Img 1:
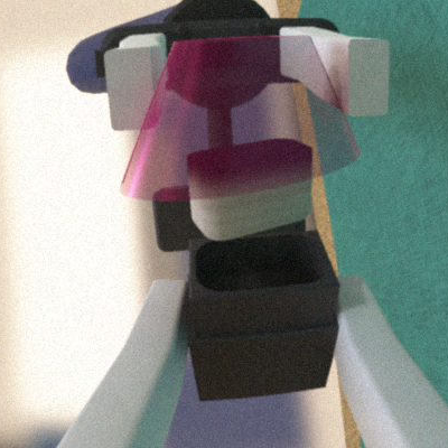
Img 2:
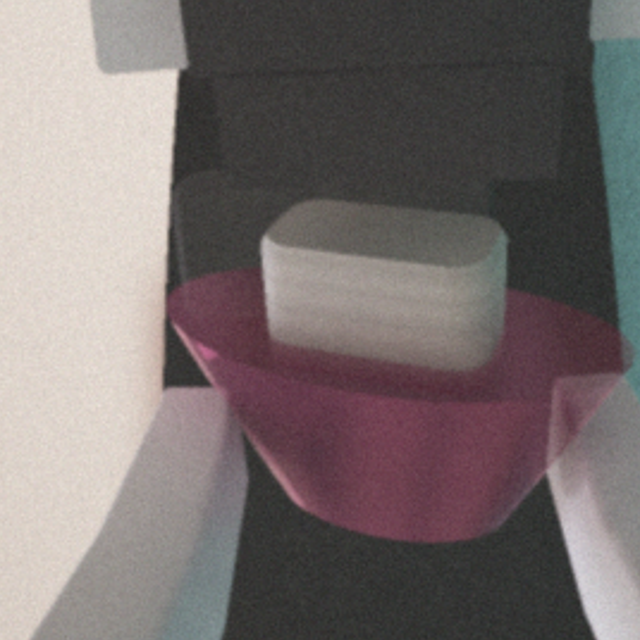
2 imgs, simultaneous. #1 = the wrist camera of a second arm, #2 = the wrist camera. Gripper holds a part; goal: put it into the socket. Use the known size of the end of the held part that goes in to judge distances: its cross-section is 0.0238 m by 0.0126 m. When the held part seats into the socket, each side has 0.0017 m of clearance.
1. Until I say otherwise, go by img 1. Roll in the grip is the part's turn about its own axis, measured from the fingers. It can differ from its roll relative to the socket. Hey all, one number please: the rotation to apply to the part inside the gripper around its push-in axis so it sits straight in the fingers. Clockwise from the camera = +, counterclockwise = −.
19.3°
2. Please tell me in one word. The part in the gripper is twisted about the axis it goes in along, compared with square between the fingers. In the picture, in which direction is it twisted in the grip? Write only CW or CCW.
CCW
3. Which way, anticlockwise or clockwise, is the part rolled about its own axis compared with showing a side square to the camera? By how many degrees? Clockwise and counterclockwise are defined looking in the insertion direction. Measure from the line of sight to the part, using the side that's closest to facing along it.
anticlockwise, 25.4 degrees
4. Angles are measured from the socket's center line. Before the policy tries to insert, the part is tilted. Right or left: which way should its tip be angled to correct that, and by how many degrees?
Left, 2.4 degrees
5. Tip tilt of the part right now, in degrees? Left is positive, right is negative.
-2.4°
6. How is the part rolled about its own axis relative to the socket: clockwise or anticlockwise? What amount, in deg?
anticlockwise, 19.3 degrees
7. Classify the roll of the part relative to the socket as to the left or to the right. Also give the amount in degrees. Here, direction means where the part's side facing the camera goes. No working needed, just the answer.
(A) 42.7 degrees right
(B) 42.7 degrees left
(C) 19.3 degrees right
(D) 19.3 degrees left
C
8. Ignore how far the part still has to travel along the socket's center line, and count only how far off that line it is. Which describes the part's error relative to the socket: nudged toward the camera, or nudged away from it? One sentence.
It's nudged away from the camera.
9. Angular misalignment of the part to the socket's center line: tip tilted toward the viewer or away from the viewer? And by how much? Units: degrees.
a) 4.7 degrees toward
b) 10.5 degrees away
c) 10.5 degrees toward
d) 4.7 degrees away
c
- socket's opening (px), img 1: [260, 261]
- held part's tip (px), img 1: [252, 217]
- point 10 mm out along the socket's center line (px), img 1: [260, 223]
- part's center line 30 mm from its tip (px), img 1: [247, 69]
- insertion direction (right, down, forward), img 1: [-0.01, 0.89, 0.46]
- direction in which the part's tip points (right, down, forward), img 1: [0.03, 0.96, 0.29]
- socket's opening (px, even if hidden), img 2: [390, 136]
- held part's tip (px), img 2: [383, 230]
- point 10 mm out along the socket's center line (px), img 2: [393, 219]
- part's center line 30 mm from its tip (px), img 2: [390, 463]
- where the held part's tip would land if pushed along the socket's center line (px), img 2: [380, 158]
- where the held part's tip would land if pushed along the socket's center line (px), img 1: [252, 249]
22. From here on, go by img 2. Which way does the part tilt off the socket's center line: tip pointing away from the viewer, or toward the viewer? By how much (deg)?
away, 10.7 degrees
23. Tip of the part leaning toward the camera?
No
